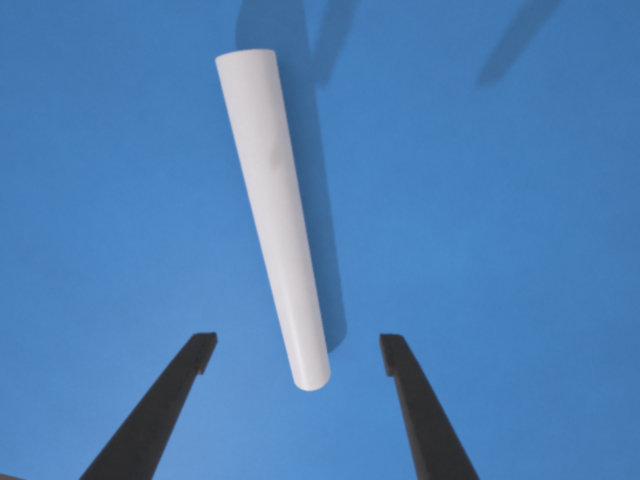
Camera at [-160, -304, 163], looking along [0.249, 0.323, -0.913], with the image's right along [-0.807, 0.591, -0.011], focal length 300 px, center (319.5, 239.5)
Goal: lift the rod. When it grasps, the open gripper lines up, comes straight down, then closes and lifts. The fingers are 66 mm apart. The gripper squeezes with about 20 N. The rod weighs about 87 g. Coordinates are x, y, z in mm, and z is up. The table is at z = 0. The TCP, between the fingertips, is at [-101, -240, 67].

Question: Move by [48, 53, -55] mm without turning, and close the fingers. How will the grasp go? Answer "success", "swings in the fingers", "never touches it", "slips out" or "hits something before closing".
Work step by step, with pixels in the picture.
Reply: Open fingertips: [247, 360] and [345, 361]
Their height above the table: 12 mm
Way in: clear.
The fingers overlap it by 14 mm from their tips.
Width at the pads: 25 mm
Once gripped, the pads press on it about 5° from head-on.
Weight: about 87 g
Center of mass: [286, 251], 84 mm horizontally from the middle of where it's gripped
The pads can hold that.
Answer: success

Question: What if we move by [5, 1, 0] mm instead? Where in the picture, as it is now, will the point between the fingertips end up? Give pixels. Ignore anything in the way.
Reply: [289, 343]

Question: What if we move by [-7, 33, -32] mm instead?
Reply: [350, 327]

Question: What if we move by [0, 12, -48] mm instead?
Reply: [317, 290]

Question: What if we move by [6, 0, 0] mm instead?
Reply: [286, 344]

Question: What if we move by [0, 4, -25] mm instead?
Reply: [306, 305]

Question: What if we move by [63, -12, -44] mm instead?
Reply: [206, 320]

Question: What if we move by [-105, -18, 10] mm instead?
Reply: [560, 143]

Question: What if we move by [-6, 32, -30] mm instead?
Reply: [348, 330]
